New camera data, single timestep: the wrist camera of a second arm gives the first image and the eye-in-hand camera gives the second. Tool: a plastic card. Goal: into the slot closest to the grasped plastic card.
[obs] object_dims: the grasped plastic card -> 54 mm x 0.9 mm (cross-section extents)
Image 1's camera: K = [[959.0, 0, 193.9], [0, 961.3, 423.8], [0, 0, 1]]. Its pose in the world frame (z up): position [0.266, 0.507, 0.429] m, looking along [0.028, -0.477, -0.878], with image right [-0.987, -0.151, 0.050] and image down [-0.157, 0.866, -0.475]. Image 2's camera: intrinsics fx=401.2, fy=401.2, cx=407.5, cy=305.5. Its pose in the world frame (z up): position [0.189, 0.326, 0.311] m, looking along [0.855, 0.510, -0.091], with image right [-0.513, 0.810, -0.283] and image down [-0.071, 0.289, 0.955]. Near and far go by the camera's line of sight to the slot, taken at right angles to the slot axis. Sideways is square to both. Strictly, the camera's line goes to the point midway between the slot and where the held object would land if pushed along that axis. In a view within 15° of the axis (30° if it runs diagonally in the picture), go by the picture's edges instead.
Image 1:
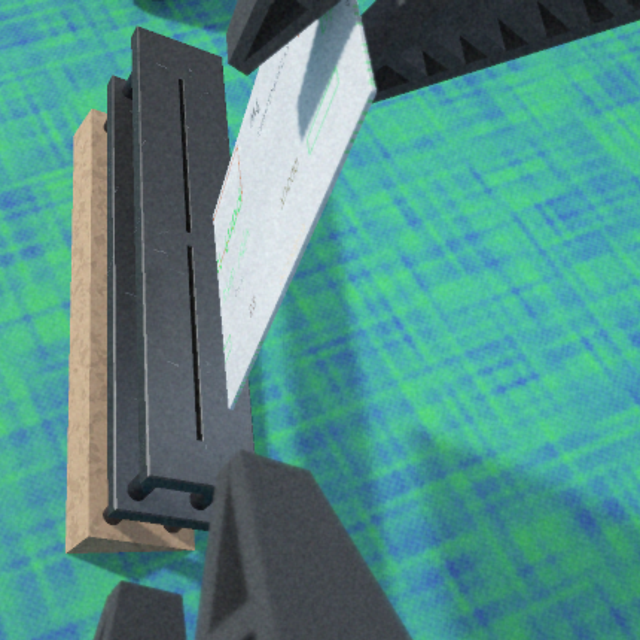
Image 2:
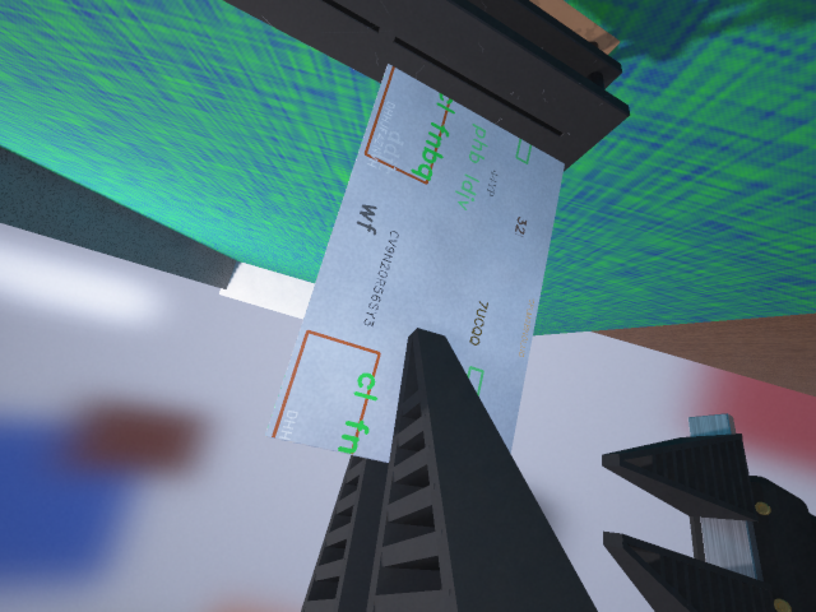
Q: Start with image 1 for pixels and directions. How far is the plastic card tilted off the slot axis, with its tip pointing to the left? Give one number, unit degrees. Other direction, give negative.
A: -13

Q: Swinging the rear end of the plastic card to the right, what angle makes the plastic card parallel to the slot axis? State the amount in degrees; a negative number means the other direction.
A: 13

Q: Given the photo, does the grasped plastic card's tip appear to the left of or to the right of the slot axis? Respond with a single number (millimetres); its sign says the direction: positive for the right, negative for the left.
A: 0.4

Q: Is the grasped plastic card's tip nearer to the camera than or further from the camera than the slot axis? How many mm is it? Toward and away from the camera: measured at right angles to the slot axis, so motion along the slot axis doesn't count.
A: Further, 1.1 mm

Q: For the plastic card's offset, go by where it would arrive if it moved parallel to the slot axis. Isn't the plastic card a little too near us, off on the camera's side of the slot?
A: No
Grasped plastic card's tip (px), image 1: [222, 307]
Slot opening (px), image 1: [194, 337]
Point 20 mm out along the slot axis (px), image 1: [234, 290]
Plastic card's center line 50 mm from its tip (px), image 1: [282, 143]
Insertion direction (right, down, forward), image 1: [-0.44, 0.44, 0.78]
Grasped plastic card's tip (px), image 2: [483, 118]
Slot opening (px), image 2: [485, 91]
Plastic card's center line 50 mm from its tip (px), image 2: [437, 300]
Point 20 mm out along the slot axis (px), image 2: [482, 142]
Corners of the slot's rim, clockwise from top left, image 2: [399, 39], [560, 132], [557, 135], [397, 44]
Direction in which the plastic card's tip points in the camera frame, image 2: [0.25, -0.94, 0.24]
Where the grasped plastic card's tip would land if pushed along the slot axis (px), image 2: [485, 87]
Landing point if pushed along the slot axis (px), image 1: [198, 335]

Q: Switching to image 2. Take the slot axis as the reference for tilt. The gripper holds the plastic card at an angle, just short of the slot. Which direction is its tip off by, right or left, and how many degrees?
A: Right, 9 degrees

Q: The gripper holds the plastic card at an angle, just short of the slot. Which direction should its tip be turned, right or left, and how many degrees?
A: Left, 9 degrees
